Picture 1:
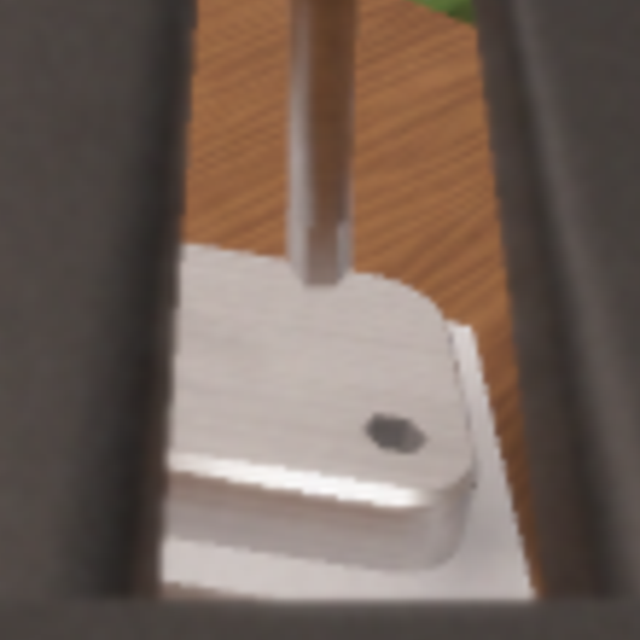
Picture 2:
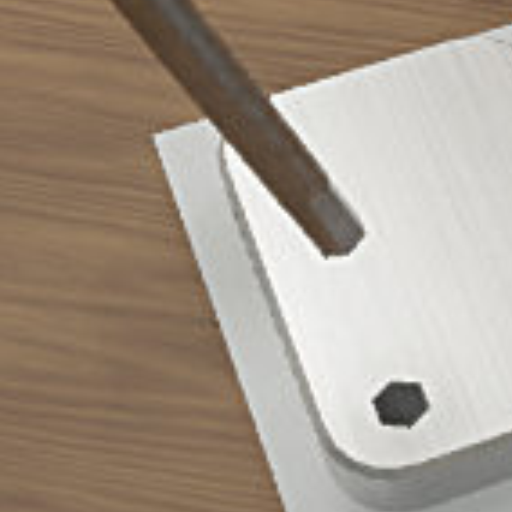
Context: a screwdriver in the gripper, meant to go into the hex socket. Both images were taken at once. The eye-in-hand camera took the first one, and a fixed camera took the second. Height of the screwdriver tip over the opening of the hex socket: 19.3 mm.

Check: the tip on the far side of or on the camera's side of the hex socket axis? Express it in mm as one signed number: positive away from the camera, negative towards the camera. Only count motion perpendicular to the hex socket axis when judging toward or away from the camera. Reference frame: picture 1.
-3.2

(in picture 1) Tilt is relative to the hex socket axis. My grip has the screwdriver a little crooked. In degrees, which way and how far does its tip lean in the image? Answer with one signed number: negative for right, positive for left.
-8°

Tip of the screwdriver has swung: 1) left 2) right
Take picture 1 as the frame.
2

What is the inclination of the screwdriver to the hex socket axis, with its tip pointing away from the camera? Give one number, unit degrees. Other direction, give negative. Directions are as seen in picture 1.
+20
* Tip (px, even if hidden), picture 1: (319, 269)
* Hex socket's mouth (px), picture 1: (394, 434)
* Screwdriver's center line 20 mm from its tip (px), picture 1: (321, 137)
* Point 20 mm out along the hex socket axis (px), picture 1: (433, 279)
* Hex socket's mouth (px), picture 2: (401, 404)
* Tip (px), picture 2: (344, 239)
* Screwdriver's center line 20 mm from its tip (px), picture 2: (260, 135)
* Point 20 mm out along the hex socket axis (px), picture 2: (381, 316)
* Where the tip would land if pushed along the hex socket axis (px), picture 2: (364, 326)
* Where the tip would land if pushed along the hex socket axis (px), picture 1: (285, 419)
